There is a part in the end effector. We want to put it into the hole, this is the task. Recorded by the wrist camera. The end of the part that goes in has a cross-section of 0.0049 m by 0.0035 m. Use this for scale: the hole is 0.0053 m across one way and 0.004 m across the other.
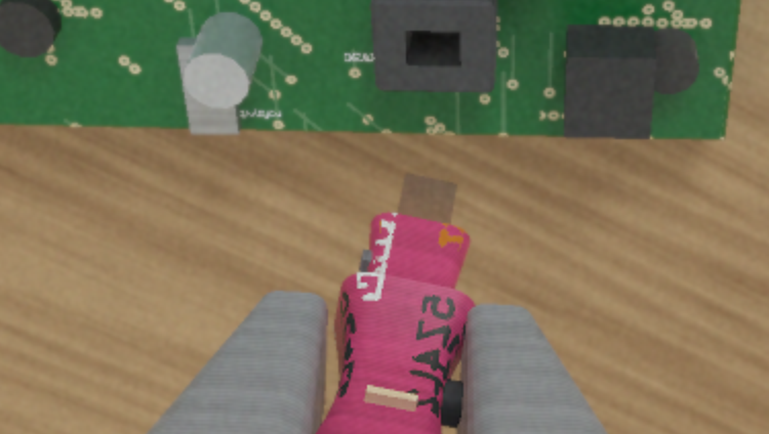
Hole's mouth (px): (433, 48)
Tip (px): (428, 190)
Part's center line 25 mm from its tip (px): (387, 409)
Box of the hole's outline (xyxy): [404, 30, 461, 66]
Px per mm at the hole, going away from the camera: 8.8
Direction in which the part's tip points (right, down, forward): [0.10, -0.70, 0.70]
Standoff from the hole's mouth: 12.5 mm
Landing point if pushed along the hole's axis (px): (438, 114)

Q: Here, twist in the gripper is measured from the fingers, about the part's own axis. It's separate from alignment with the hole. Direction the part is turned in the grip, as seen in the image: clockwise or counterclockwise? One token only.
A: clockwise

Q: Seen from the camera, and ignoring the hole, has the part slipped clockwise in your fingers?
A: Yes

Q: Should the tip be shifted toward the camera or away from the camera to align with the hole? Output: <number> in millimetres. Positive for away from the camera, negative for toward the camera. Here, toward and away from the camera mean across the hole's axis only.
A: -7.6

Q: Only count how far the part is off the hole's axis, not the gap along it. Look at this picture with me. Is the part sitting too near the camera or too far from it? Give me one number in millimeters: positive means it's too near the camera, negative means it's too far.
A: -7.6 mm

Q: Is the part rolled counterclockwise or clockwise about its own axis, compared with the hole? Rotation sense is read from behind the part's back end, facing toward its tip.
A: Clockwise

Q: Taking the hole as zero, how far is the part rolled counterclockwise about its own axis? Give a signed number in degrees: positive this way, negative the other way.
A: -12

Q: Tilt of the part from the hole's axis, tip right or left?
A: Right

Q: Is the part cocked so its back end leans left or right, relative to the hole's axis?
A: Left

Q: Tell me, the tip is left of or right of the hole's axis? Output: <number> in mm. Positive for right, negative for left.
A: 1.4

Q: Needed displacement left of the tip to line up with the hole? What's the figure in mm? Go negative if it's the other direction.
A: 1.4

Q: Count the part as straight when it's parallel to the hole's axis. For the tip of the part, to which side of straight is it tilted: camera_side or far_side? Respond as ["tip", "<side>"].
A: ["tip", "camera_side"]

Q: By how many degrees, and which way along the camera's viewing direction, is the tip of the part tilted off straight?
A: 8° toward the camera
